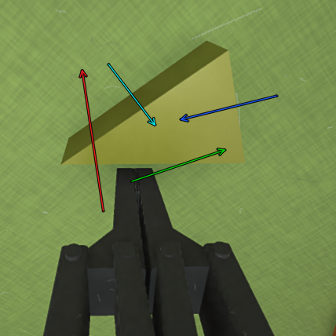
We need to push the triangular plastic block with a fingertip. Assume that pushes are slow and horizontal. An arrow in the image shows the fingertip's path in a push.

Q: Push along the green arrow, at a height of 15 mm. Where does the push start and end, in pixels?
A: From [131, 181] to [224, 150]

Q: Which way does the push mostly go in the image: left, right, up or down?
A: right

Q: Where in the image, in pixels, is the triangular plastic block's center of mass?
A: [169, 118]

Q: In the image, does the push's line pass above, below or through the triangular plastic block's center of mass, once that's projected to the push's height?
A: Below it

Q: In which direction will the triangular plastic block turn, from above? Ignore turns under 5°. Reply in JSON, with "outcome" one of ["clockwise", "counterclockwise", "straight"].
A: {"outcome": "counterclockwise"}
